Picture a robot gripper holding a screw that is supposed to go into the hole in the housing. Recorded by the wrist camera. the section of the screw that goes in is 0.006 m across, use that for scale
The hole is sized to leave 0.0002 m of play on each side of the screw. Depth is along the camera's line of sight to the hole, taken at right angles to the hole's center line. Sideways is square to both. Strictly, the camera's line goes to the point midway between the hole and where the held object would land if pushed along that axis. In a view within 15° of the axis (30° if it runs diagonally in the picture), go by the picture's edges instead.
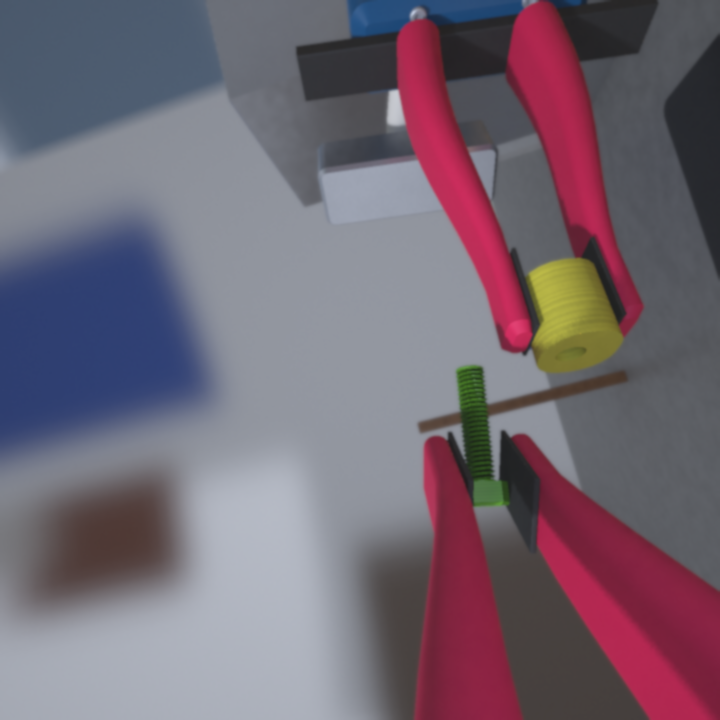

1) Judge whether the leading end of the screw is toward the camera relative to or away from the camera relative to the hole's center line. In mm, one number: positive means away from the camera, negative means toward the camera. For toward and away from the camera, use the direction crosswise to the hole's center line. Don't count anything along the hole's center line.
-9

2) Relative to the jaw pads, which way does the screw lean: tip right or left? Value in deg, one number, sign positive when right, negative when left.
0

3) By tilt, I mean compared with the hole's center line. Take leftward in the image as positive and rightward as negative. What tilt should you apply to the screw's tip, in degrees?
7°

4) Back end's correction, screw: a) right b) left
a

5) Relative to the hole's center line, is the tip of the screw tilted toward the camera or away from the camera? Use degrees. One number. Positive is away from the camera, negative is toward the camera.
-7

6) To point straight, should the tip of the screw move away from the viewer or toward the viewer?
away

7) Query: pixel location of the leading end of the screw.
(469, 369)

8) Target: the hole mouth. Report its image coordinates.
(570, 354)

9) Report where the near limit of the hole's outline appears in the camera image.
(570, 347)

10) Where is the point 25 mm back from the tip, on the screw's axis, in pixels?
(482, 492)

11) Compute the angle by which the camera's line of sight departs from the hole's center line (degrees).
67 degrees

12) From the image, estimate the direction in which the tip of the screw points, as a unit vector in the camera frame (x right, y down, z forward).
[-0.03, -0.95, 0.32]

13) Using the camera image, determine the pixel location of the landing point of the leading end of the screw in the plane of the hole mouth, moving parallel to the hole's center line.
(468, 363)

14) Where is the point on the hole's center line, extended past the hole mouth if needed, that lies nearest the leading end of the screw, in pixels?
(572, 359)
